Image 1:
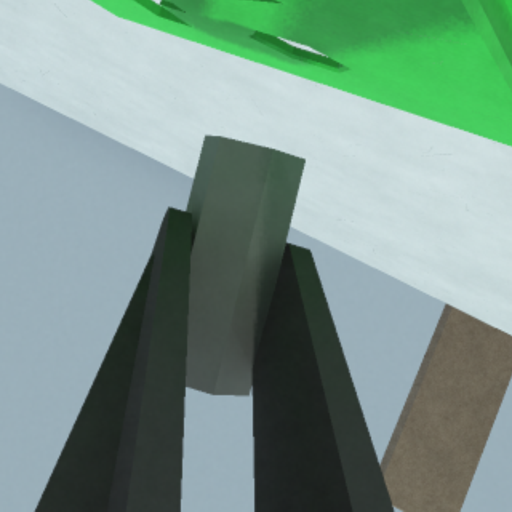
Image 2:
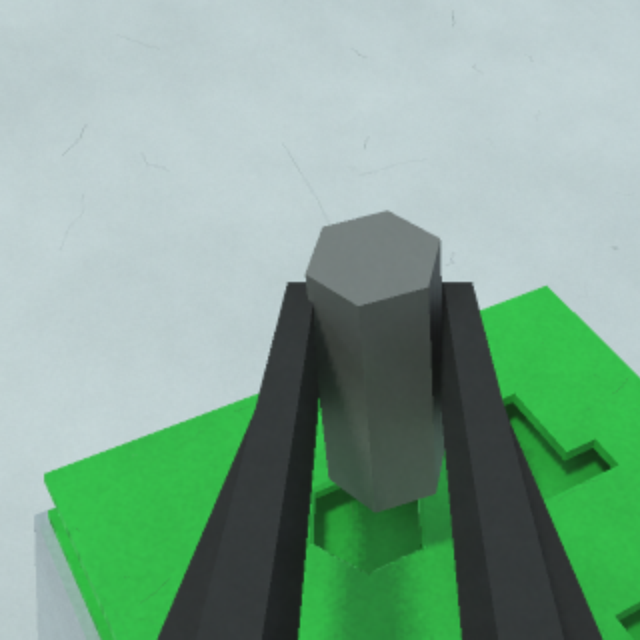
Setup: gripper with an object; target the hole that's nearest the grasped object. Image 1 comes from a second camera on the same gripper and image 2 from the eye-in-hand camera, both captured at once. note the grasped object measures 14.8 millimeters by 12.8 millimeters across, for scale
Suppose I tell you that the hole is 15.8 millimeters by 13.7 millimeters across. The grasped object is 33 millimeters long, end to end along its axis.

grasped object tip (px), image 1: (254, 147)
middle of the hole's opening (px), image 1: (298, 52)
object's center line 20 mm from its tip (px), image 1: (220, 288)
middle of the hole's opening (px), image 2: (367, 517)
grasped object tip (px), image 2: (388, 460)
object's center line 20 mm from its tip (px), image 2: (379, 342)
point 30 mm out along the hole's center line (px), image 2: (386, 347)
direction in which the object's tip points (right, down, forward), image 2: [0.05, 0.82, 0.57]
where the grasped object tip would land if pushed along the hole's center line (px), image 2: (378, 542)
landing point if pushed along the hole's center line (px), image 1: (294, 46)

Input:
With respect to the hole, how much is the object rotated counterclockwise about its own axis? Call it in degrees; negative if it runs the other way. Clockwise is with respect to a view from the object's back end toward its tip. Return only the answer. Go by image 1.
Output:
-12.7

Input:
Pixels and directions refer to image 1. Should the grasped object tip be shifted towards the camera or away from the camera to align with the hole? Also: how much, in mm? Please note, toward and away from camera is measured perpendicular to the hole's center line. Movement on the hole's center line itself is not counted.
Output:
away, 3.9 mm

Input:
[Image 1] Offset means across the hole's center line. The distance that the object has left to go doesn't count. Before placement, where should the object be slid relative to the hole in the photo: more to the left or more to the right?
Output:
It should be slid more to the right.

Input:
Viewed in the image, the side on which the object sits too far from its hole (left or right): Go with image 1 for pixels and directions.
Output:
Left

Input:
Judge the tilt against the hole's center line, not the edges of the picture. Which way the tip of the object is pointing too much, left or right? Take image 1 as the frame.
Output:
It points too much to the left.

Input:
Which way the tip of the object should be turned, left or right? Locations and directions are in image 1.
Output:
It should be turned to the right.

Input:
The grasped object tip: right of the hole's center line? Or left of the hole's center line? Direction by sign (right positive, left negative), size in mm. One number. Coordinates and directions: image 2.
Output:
1.7

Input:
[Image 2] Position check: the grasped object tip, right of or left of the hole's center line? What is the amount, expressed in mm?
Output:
right, 1.7 mm

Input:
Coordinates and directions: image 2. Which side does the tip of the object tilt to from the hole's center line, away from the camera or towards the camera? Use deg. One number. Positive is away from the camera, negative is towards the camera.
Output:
2.7
